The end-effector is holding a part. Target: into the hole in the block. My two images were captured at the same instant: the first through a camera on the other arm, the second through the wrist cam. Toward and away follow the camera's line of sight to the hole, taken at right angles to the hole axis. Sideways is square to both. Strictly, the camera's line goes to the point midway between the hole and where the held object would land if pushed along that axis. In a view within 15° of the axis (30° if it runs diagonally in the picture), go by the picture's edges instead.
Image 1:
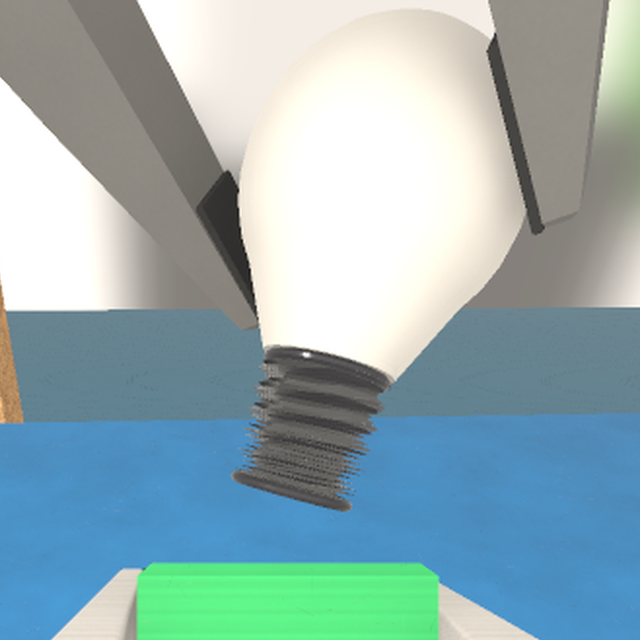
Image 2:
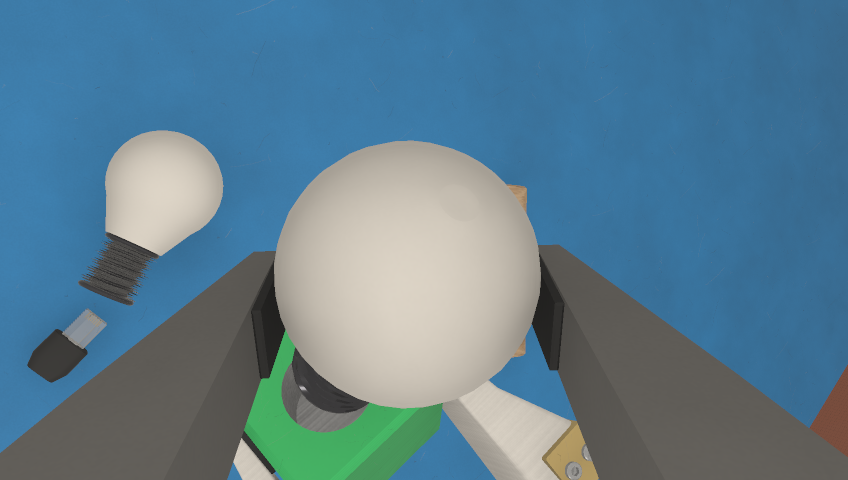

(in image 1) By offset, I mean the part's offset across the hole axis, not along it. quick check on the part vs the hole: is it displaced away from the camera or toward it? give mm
toward the camera, 3 mm
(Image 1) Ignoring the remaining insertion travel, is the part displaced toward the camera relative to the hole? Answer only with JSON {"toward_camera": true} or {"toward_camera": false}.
{"toward_camera": true}
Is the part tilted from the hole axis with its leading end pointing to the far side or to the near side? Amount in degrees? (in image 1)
11° to the far side
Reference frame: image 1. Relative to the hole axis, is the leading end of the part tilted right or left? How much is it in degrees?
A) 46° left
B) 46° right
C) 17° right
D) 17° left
D
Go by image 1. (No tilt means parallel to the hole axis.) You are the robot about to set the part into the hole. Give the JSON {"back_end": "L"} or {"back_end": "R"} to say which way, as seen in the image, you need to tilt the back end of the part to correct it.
{"back_end": "L"}
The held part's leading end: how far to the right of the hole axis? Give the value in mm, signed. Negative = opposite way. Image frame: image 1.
4
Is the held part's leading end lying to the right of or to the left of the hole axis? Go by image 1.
right
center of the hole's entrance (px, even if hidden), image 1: [269, 567]
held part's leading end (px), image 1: [289, 495]
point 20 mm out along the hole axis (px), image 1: [269, 471]
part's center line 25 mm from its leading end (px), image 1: [326, 370]
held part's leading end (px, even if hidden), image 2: [338, 368]
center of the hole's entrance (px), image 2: [327, 385]
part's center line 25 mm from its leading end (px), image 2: [363, 333]
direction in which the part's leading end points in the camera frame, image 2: [-0.35, 0.50, 0.79]
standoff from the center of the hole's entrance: 14 mm
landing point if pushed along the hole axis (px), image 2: [344, 384]
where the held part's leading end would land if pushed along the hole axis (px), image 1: [289, 567]
